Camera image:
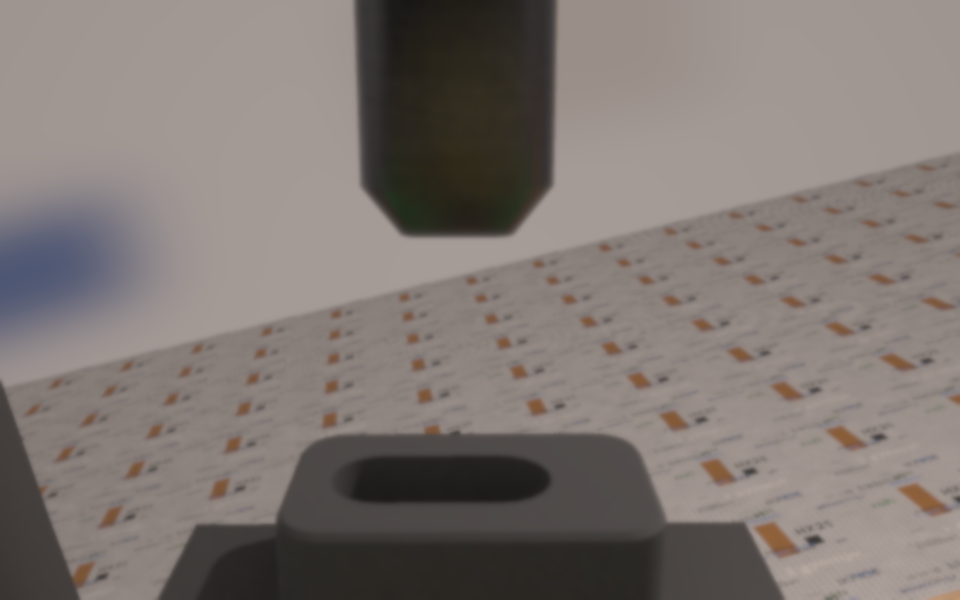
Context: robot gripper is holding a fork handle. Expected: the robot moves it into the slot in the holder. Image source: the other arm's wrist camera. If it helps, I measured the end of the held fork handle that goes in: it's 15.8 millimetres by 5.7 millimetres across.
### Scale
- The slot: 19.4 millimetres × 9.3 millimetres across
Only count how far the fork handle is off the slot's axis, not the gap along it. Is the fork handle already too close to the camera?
No

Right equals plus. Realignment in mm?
-1.5 mm

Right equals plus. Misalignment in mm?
1.5 mm

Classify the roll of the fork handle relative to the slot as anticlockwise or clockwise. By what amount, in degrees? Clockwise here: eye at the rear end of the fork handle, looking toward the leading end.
0°

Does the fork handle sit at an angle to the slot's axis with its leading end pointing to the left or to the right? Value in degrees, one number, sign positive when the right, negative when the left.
0
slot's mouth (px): (441, 478)
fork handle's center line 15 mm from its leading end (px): (456, 45)
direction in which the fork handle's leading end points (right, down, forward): [0.00, 0.96, 0.27]
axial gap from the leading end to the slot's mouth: 21.8 mm
